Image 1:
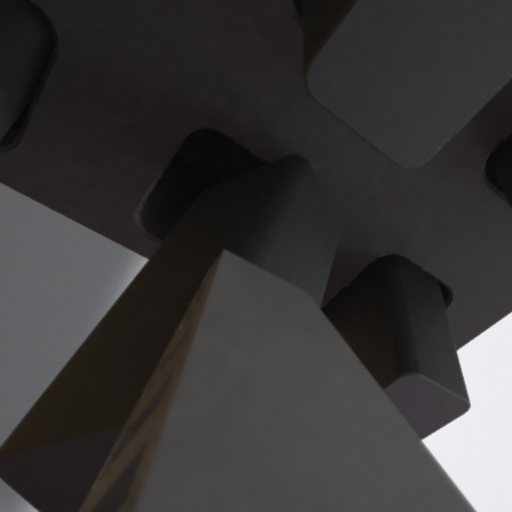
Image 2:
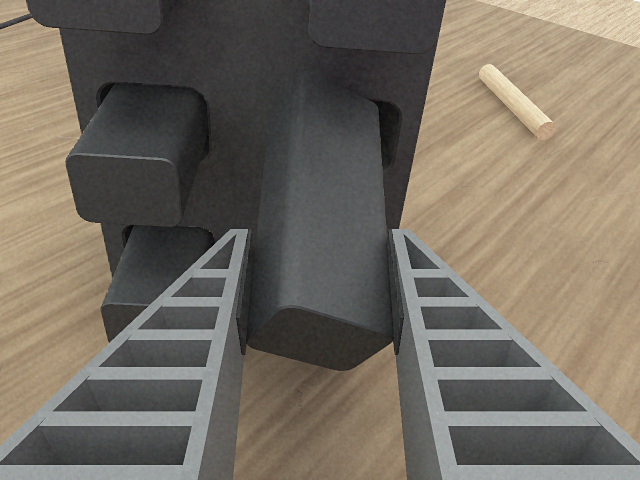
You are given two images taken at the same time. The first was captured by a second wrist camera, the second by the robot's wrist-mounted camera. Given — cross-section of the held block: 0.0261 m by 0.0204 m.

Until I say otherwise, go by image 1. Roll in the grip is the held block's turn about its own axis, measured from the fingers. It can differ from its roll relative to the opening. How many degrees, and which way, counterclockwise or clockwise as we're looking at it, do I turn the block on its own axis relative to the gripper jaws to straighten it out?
29.9 degrees counterclockwise
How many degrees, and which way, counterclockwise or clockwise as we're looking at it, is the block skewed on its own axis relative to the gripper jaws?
29.9 degrees clockwise
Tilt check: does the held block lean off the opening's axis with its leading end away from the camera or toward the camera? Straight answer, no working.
away
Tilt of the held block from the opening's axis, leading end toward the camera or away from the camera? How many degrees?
away, 6.4°
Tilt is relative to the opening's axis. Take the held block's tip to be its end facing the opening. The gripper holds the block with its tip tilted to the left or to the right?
The tip is tilted to the right.
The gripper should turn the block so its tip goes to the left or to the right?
So the tip goes to the left.
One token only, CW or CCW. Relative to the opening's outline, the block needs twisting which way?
CCW
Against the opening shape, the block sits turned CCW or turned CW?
CW
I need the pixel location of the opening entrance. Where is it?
(214, 207)
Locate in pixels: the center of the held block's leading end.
(269, 217)
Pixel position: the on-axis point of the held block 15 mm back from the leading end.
(251, 252)
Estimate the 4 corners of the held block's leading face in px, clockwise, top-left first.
(192, 195), (303, 147), (346, 239), (241, 275)
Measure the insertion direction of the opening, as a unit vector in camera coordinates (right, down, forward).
[-0.03, -0.74, 0.68]
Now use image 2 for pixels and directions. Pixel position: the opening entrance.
(345, 138)
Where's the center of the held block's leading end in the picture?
(323, 112)
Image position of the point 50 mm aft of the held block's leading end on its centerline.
(320, 260)
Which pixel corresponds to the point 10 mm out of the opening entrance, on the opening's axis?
(346, 156)
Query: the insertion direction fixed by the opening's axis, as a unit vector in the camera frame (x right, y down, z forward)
[0.00, -0.63, 0.77]
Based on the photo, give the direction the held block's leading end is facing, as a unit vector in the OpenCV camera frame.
[0.02, -0.80, 0.60]
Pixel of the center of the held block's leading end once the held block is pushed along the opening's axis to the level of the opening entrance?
(323, 107)
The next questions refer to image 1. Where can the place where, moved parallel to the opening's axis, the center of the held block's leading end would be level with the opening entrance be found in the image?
(270, 208)
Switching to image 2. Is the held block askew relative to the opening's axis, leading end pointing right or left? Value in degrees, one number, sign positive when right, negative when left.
2.0
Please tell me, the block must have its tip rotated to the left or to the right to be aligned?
To the left.
